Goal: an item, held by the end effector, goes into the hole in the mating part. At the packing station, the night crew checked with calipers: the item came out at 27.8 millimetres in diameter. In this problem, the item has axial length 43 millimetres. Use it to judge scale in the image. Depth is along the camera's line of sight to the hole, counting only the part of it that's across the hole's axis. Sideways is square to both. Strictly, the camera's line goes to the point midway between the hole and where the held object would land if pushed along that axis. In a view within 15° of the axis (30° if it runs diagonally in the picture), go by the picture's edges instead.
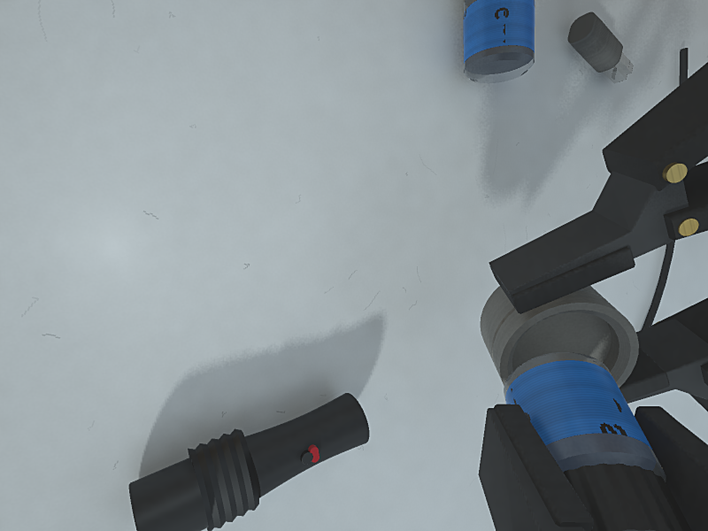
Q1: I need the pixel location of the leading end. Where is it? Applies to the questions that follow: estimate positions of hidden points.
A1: [553, 381]
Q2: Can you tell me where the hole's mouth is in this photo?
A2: [568, 361]
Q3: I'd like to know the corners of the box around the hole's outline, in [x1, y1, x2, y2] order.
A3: [514, 316, 622, 401]
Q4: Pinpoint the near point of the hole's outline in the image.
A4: [544, 324]
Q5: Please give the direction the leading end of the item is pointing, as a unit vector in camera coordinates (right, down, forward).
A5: [0.08, -0.58, 0.81]
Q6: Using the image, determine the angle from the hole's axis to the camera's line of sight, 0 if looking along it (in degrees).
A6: 44
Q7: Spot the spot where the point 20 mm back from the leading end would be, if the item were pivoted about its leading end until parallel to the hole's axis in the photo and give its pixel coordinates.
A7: [589, 438]
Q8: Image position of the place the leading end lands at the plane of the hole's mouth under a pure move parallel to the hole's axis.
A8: [546, 370]
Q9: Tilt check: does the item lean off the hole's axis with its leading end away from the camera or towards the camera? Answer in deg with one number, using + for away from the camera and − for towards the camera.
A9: -7
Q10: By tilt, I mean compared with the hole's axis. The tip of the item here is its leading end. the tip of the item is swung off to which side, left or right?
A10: right
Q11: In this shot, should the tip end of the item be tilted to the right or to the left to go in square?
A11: It should be tilted to the left.
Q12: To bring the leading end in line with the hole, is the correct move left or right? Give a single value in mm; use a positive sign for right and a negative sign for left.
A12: +6.4
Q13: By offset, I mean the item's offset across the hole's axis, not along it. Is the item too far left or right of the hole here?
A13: left
